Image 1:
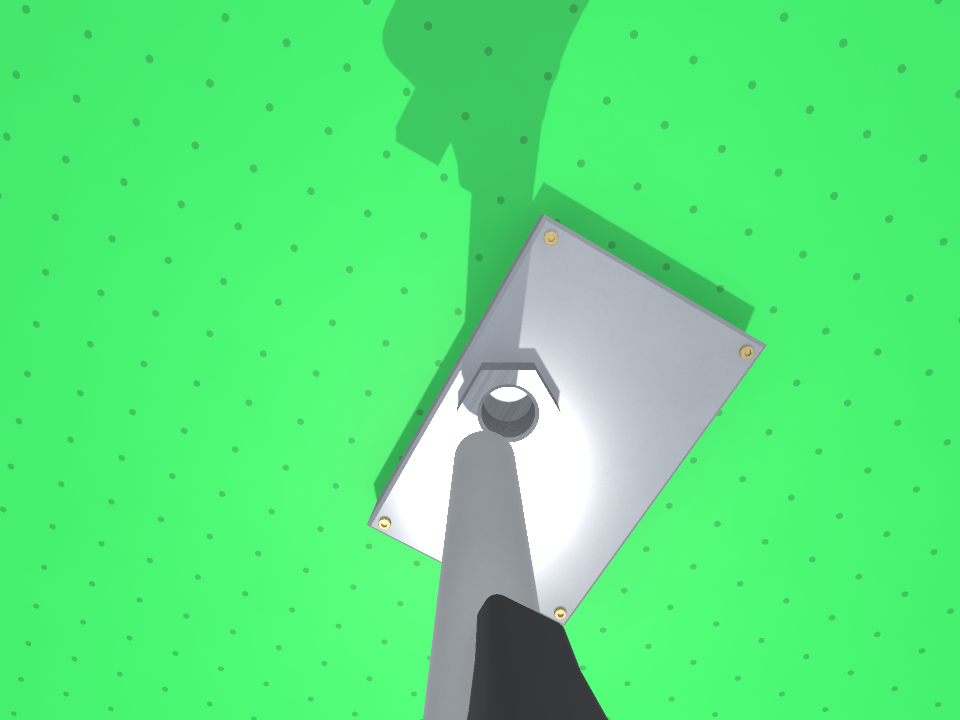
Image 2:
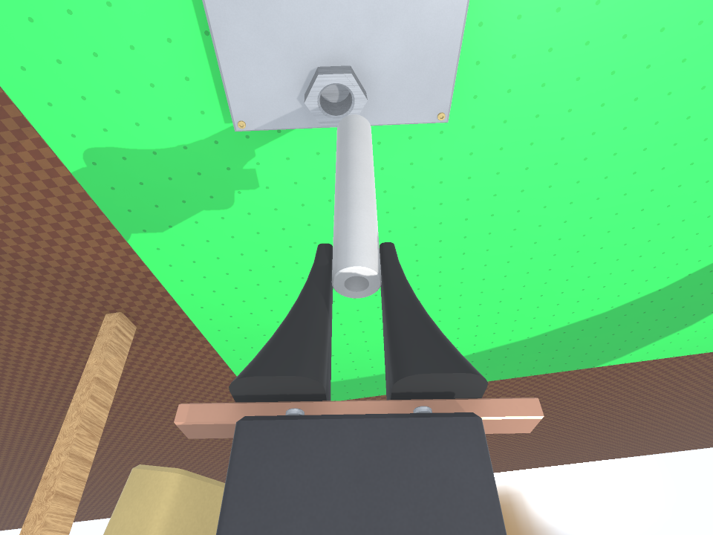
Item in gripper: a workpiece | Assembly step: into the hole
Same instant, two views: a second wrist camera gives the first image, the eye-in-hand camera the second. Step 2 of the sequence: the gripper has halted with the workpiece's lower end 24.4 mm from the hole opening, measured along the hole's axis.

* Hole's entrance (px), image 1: [508, 413]
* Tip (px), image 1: [484, 459]
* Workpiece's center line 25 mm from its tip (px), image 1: [485, 496]
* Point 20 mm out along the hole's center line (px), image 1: [509, 436]
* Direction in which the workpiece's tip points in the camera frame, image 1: [0.00, -0.21, 0.98]
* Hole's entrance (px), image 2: [336, 101]
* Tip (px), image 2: [354, 130]
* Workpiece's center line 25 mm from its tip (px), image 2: [354, 157]
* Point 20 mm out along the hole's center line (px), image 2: [337, 120]
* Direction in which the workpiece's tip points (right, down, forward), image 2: [-0.01, -0.75, 0.66]
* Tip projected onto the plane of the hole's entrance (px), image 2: [351, 107]
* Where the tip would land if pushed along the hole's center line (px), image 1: [486, 429]

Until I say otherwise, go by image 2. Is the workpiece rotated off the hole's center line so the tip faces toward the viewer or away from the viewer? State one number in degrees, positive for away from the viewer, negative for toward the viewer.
+1

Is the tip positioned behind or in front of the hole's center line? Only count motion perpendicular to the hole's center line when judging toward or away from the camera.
Behind

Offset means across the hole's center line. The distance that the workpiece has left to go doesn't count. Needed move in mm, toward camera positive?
4 mm

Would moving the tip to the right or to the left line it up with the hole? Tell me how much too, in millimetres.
8 mm left

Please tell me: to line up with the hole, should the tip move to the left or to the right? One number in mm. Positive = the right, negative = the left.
-8

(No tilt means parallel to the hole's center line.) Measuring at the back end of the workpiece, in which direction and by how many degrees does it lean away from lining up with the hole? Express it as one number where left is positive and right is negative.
+3°

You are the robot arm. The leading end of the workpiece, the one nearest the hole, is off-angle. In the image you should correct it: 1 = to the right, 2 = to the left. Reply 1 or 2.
2
